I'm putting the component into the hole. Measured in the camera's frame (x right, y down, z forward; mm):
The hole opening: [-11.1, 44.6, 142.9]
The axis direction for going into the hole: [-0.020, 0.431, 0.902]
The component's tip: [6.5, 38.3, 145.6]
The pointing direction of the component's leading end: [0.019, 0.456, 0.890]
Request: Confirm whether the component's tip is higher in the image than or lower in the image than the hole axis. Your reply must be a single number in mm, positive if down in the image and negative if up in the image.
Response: -7
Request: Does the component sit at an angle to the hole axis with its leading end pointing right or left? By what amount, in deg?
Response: 2 degrees right
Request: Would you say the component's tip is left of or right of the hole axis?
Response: right
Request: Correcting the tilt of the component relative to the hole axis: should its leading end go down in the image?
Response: no
